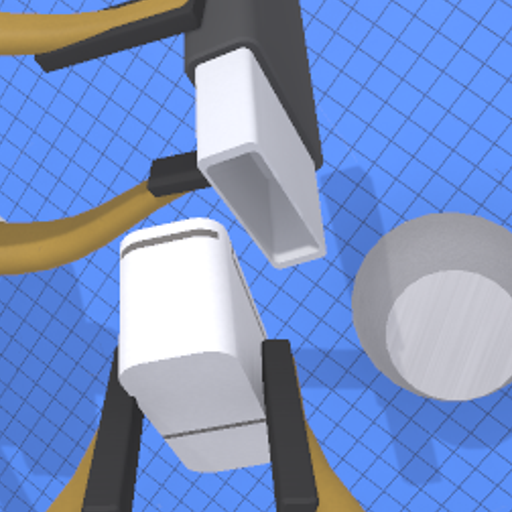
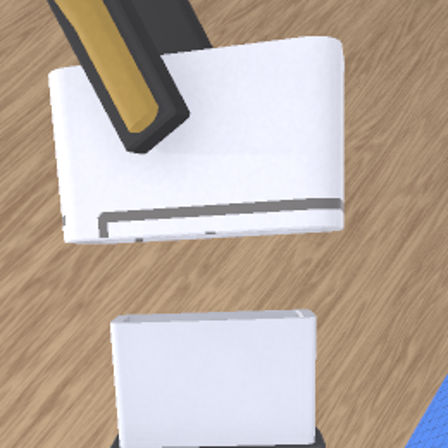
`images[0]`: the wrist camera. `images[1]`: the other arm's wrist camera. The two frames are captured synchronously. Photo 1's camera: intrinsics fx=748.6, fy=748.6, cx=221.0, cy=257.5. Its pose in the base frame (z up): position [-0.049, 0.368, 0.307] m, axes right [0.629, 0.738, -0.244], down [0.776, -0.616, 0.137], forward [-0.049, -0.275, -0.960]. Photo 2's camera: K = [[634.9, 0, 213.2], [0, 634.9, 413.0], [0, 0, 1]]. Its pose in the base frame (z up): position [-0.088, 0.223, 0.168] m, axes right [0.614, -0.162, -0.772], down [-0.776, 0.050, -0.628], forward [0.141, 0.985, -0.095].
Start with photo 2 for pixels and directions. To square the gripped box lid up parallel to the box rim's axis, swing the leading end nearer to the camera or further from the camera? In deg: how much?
further, 3°
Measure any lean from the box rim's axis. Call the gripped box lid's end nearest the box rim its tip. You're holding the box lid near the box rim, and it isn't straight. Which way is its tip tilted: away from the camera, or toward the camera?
toward
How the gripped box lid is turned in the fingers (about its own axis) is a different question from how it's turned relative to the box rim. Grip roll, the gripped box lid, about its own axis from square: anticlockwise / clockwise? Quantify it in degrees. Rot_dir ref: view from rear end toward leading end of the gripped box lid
anticlockwise, 12°
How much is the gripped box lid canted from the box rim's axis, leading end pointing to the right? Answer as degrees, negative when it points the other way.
1
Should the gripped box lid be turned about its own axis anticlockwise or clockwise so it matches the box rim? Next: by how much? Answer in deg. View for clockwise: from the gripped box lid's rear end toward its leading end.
anticlockwise, 12°
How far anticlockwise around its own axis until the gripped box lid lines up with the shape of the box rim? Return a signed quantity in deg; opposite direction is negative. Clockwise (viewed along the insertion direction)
12
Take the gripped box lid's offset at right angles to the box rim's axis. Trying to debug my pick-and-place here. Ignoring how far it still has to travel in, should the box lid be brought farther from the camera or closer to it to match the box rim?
Farther
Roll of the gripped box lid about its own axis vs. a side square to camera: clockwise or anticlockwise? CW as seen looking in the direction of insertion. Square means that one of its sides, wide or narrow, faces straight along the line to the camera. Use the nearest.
clockwise
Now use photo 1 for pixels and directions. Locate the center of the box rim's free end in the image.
[267, 212]
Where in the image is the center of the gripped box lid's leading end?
[200, 296]
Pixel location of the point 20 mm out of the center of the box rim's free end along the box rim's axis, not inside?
[274, 303]
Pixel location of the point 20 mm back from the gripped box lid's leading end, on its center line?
[207, 395]
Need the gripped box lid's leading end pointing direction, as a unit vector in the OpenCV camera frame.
[-0.07, -0.80, 0.60]
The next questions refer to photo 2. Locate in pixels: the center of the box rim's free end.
[213, 316]
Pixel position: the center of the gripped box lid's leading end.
[203, 236]
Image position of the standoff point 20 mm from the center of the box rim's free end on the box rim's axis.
[209, 204]
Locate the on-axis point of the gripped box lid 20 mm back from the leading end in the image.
[197, 102]
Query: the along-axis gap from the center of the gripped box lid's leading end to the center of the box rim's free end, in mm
15 mm
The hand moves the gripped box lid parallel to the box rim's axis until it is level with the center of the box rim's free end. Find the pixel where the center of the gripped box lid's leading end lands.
[207, 327]
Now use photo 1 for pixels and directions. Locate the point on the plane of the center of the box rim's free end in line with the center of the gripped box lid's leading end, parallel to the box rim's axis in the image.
[199, 231]
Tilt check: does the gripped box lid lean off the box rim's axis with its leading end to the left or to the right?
left
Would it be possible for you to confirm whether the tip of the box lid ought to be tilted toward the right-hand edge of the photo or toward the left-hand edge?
It ought to be tilted toward the right-hand edge.
